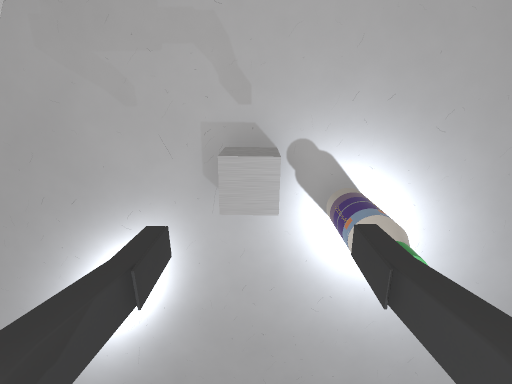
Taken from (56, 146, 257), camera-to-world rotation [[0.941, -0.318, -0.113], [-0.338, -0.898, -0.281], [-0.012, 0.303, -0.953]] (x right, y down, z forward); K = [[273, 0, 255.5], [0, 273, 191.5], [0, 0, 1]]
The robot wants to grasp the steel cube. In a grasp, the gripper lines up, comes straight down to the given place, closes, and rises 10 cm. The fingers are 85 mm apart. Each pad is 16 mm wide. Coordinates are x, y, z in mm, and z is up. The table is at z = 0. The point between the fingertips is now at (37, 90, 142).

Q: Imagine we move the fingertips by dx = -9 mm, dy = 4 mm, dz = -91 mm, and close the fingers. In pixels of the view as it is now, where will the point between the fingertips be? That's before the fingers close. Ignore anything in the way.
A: (247, 185)

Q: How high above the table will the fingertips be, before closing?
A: 51 mm

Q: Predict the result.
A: The fingers miss it, and close on air.
